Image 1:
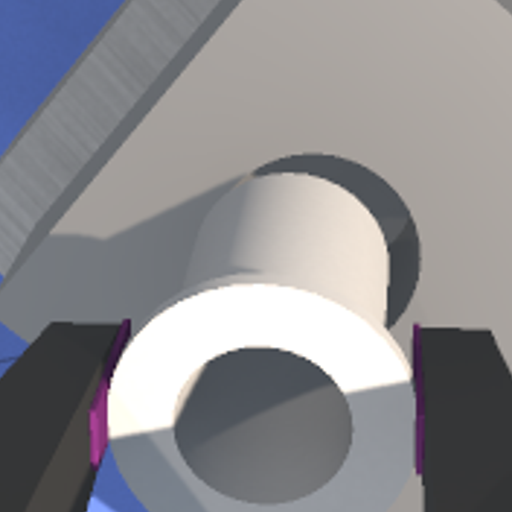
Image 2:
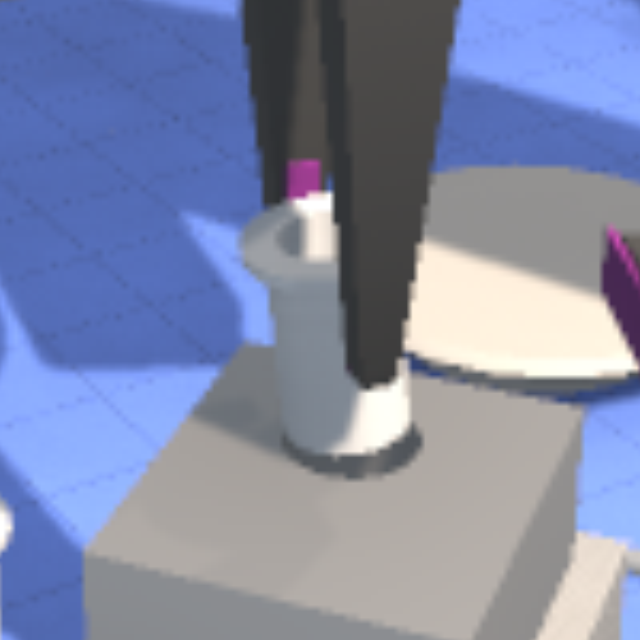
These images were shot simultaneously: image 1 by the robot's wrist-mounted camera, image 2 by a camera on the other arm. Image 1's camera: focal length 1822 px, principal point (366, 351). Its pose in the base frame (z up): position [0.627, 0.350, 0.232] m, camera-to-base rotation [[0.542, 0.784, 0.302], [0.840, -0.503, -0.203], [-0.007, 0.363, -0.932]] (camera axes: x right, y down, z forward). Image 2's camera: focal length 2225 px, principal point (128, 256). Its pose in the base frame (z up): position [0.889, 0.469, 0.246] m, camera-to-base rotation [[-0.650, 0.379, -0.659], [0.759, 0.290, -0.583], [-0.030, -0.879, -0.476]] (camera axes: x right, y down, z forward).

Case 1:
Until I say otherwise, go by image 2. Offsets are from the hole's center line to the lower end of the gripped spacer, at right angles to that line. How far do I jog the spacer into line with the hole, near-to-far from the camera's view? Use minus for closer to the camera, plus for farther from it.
-1.9 mm
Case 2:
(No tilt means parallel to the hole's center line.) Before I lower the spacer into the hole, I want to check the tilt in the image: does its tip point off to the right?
Yes
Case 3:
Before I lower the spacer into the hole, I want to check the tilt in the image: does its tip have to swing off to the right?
No
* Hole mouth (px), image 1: (313, 258)
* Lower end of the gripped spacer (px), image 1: (291, 264)
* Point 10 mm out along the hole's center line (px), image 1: (309, 294)
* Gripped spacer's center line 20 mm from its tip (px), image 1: (273, 365)
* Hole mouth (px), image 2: (351, 439)
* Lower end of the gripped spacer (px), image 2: (346, 420)
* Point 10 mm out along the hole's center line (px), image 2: (352, 379)
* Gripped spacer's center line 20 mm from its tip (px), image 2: (333, 299)
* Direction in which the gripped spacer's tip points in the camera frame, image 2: [0.13, 0.87, 0.47]
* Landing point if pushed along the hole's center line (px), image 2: (346, 431)
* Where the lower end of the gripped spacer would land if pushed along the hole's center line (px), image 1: (292, 257)
